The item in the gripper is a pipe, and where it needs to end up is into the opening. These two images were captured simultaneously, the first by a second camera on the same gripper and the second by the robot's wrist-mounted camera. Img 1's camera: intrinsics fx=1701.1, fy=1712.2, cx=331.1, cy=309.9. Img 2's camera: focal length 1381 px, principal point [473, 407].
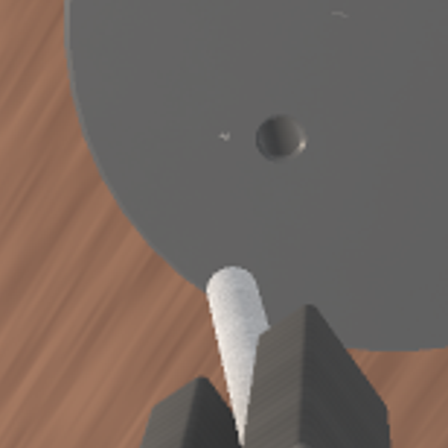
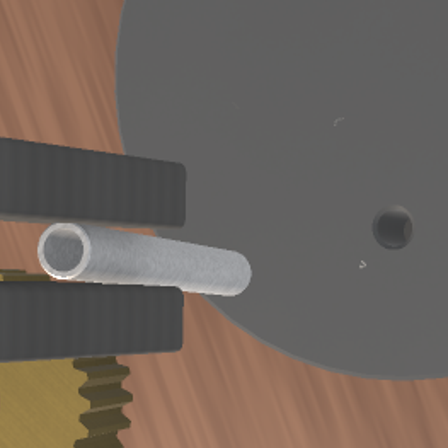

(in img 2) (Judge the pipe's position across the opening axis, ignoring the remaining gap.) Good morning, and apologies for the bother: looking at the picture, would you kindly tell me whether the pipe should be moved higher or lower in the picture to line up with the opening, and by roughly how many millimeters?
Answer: Higher, by 8.9 mm
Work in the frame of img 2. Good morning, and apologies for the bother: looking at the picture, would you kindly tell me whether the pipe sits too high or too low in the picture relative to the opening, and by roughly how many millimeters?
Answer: Too low, by 8.9 mm
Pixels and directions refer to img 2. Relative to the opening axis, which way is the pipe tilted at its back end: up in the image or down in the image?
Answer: Up
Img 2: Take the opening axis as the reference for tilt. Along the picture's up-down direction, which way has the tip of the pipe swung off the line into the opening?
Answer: Downward
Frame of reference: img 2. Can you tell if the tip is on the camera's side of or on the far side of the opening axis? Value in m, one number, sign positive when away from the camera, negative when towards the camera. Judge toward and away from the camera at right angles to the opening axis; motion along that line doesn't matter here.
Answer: 0.0065
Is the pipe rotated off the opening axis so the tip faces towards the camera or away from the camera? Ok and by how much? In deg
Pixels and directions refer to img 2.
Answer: 0 deg
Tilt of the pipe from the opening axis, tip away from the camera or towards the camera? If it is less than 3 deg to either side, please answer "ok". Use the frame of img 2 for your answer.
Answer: ok
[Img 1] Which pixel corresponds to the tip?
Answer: [232, 290]
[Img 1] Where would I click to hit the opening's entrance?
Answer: [281, 138]
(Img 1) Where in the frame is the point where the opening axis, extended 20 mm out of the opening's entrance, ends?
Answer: [293, 185]
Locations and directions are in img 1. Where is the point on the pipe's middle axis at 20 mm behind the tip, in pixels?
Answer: [249, 359]
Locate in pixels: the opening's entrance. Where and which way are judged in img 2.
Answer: [393, 227]
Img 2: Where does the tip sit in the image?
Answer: [229, 273]
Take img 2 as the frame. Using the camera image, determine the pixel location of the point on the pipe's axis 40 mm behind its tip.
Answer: [87, 253]
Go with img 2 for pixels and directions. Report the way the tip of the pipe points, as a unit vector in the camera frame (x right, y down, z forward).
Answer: [0.21, -0.04, 0.98]
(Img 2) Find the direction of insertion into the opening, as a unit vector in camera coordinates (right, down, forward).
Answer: [0.22, -0.09, 0.97]
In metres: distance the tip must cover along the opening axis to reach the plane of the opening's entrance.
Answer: 0.0567 m
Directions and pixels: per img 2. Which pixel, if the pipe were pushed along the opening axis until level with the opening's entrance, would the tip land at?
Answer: [354, 275]
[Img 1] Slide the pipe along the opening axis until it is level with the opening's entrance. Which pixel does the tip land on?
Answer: [209, 136]
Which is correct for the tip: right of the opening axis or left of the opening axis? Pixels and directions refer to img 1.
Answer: Left
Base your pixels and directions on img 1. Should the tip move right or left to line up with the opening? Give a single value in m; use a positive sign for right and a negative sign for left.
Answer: 0.0107
